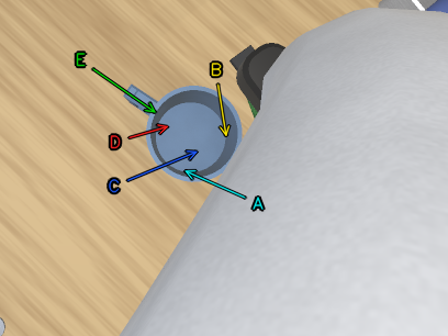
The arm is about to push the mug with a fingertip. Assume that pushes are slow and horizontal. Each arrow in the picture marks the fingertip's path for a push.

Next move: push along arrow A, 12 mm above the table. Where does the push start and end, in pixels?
From (245, 197) to (186, 171)

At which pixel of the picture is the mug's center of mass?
(186, 131)

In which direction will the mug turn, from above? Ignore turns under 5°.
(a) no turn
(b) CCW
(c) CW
c
